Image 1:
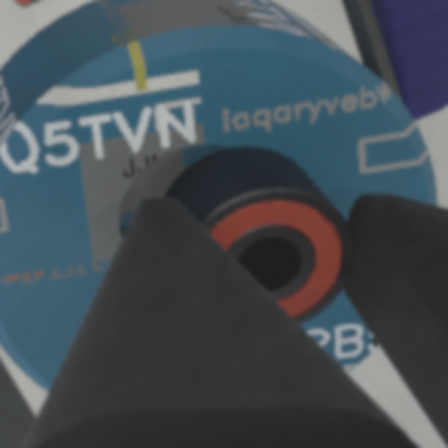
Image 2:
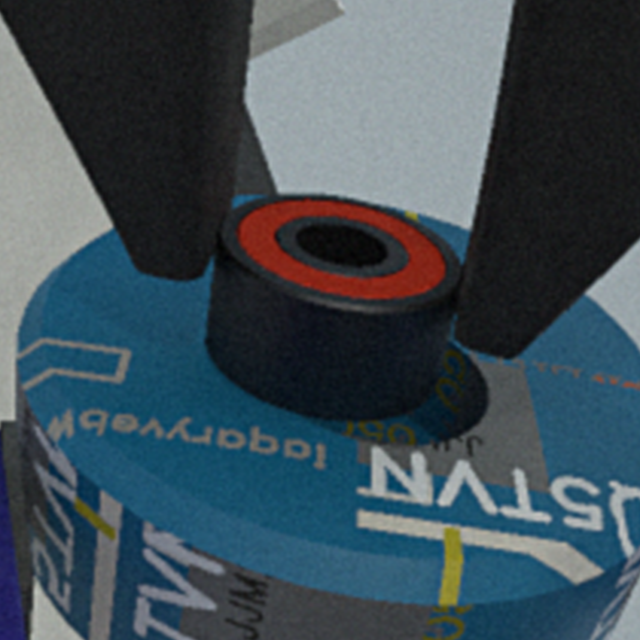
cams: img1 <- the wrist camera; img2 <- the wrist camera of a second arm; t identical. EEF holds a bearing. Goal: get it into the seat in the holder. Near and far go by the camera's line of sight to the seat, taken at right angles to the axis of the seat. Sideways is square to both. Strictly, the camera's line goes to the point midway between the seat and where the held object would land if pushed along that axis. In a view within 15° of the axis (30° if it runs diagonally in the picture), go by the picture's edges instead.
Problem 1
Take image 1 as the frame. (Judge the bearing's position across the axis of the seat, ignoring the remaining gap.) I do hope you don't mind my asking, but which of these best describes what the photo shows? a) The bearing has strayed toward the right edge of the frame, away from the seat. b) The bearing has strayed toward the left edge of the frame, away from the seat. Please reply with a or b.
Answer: a
